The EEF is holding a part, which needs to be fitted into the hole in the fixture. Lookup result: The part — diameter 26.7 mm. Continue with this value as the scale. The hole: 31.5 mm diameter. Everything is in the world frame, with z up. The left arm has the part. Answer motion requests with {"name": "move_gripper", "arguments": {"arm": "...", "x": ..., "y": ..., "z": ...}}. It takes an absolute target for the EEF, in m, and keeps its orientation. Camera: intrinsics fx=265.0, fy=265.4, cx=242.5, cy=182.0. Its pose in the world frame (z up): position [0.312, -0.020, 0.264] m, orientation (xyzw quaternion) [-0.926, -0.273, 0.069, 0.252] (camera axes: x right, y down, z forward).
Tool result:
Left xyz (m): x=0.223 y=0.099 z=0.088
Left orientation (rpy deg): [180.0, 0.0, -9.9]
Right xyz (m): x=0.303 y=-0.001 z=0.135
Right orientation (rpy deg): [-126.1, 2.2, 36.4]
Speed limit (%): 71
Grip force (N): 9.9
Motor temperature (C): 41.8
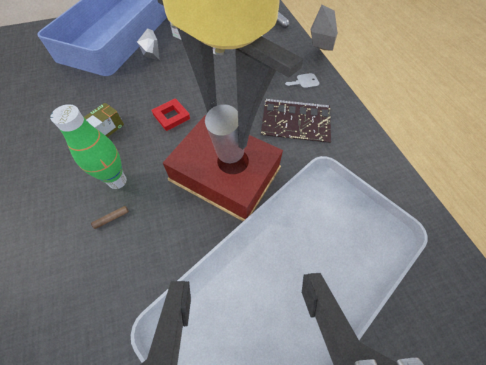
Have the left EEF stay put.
{"name": "move_gripper", "arguments": {"arm": "left", "x": 0.223, "y": 0.099, "z": 0.088}}
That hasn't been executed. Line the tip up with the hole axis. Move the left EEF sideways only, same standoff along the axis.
{"name": "move_gripper", "arguments": {"arm": "left", "x": 0.226, "y": 0.098, "z": 0.088}}
